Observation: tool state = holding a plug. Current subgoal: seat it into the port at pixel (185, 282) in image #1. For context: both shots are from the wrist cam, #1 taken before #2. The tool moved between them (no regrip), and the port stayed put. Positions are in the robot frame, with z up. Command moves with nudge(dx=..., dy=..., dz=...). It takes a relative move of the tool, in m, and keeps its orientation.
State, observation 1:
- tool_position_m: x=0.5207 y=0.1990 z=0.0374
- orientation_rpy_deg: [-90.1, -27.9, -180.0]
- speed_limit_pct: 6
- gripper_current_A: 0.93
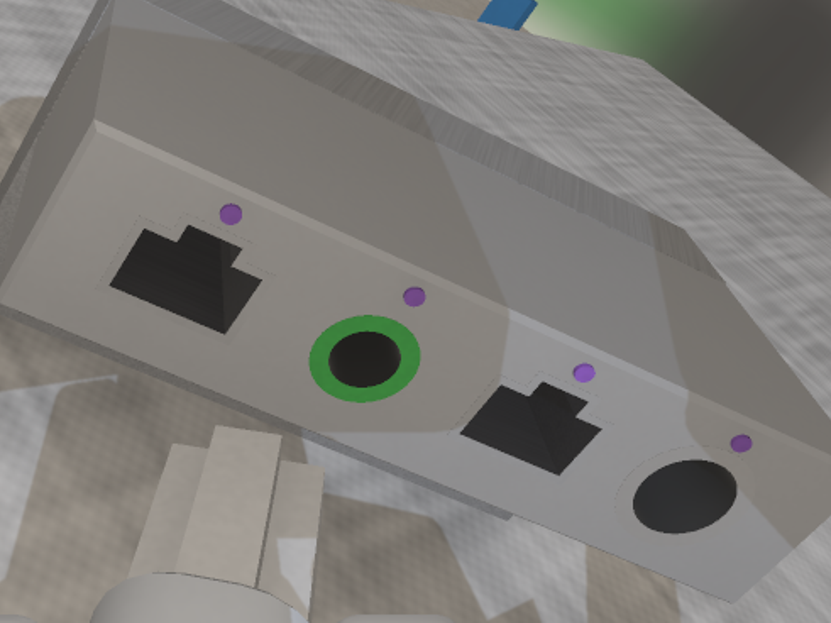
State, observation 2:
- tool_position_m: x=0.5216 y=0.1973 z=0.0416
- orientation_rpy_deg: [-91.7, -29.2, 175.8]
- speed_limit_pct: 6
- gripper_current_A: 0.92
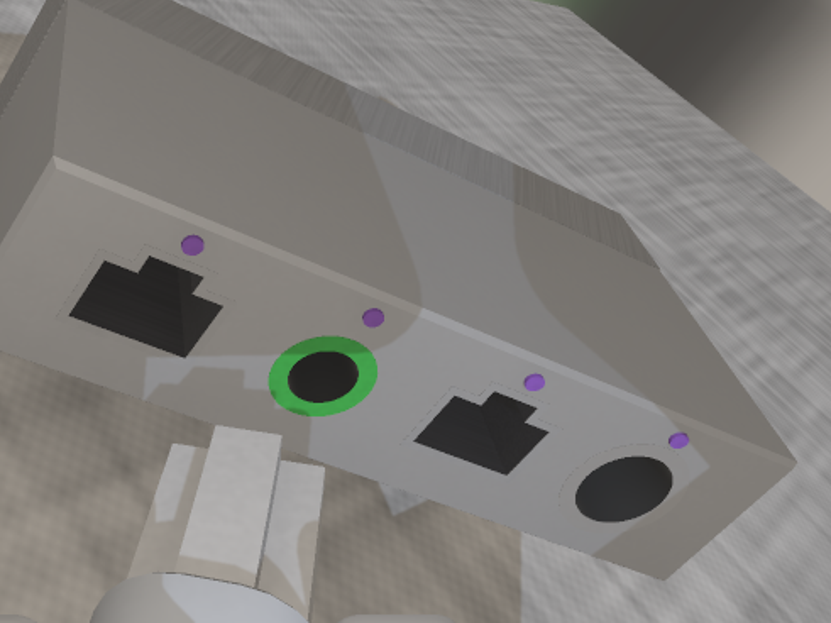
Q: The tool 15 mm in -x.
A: nudge(dx=-0.0150, dy=0.0000, dz=0.0000)
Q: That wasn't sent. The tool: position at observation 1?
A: x=0.5207 y=0.1990 z=0.0374
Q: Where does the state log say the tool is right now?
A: x=0.5216 y=0.1973 z=0.0416
